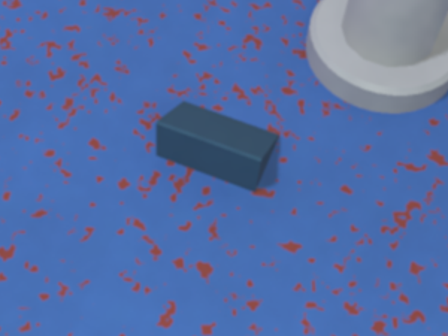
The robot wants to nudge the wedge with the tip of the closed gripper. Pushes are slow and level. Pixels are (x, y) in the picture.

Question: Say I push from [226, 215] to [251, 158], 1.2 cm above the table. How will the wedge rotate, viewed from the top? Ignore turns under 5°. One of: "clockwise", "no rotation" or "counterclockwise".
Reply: counterclockwise
